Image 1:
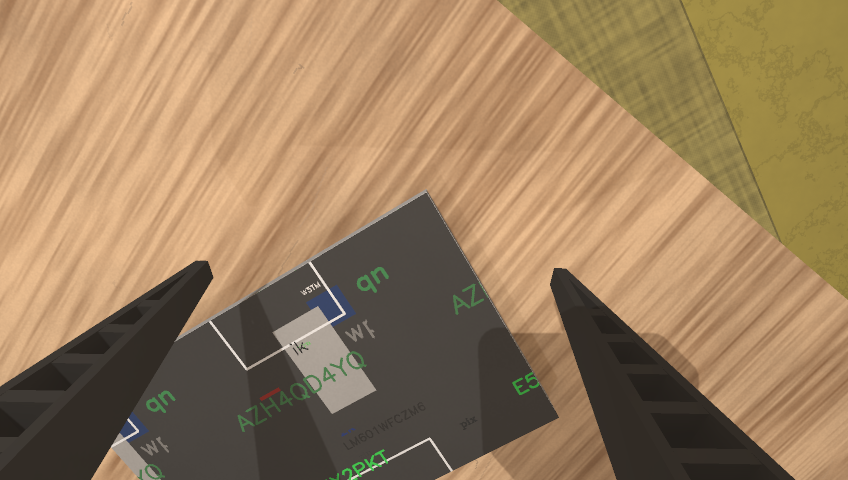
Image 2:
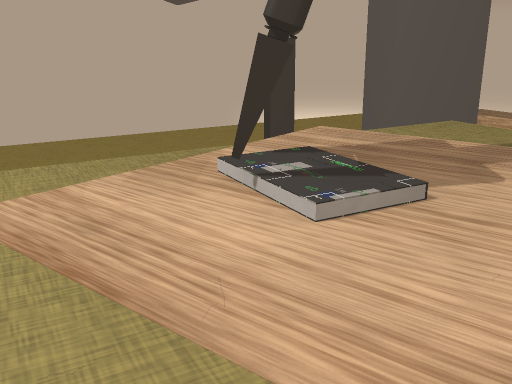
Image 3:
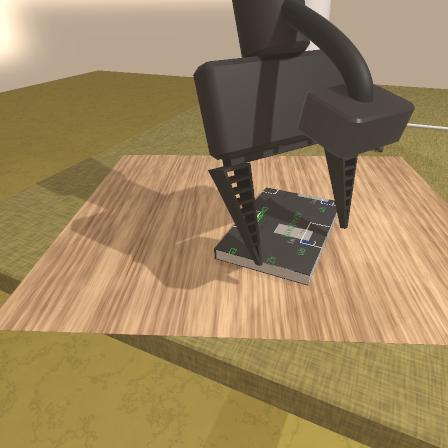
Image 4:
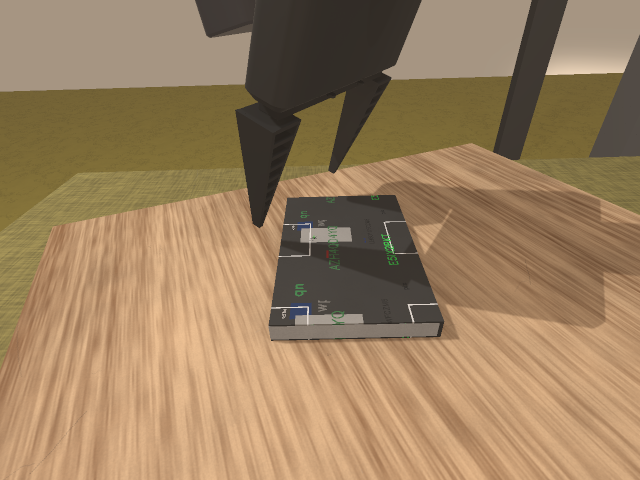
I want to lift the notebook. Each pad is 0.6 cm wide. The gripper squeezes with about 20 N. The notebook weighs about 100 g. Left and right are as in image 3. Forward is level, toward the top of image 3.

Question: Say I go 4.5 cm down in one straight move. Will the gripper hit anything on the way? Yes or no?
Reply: Yes
